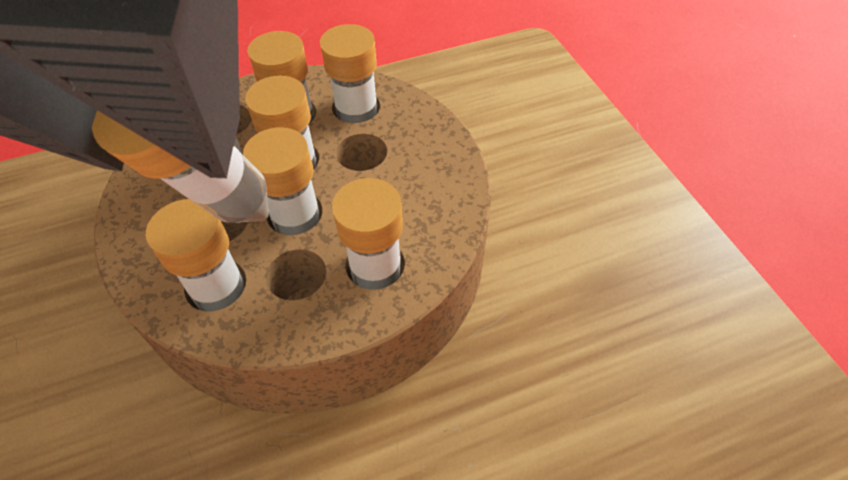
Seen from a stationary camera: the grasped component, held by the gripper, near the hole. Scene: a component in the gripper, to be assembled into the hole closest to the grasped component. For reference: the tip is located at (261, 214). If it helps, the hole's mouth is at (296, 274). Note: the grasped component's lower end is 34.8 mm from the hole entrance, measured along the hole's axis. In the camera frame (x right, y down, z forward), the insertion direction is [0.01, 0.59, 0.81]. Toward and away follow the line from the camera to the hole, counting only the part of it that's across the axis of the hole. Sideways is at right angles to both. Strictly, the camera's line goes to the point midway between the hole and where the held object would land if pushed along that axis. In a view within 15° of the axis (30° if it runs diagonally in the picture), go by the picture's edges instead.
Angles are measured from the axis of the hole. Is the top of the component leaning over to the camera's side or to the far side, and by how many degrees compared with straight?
To the camera's side, 11 degrees.
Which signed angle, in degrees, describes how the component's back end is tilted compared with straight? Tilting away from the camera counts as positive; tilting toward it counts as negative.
-11°
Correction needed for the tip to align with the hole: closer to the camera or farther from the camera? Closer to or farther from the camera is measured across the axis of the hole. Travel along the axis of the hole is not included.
Closer
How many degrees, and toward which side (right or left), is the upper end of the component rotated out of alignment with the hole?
16° to the left
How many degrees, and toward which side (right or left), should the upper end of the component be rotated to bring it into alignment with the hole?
16° to the right
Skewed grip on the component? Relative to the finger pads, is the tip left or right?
Right
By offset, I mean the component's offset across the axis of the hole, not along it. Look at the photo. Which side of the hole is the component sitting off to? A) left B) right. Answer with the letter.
A
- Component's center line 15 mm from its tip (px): (240, 196)
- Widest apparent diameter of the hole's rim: 62 px
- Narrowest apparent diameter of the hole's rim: 49 px
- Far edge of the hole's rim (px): (287, 251)
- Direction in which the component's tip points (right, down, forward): [0.19, 0.33, 0.93]
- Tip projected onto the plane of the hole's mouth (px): (283, 270)
